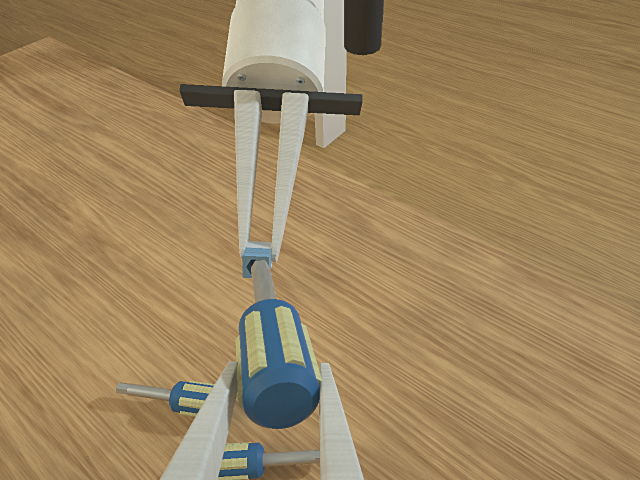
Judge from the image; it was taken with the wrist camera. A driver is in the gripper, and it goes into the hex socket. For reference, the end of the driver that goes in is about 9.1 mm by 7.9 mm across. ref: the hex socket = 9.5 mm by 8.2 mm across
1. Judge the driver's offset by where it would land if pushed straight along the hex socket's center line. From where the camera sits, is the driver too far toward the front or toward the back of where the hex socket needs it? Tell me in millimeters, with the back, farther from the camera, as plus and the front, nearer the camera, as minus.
-4 mm

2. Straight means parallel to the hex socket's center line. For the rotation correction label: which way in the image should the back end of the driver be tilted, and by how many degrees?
Left, 11°

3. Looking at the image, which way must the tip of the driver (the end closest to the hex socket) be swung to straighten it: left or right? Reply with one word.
right

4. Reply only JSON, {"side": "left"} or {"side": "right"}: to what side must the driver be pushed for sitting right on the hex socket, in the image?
{"side": "left"}

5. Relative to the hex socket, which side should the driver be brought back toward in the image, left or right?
Left
